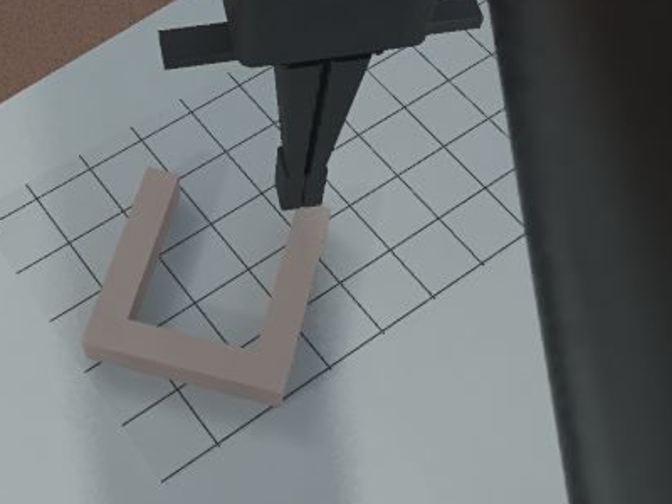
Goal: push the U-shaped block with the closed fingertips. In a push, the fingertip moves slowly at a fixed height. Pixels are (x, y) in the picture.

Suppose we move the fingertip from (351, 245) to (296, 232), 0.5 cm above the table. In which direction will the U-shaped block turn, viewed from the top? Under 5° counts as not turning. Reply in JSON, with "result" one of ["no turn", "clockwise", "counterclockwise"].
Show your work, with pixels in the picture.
In the picture, it goes mostly left.
The center of mass is at (205, 299). Projected to the push's height, it's at (205, 304).
The push's line passes above the center of mass.
Pushing left, above the center of mass, turns it counterclockwise.
Answer: {"result": "counterclockwise"}
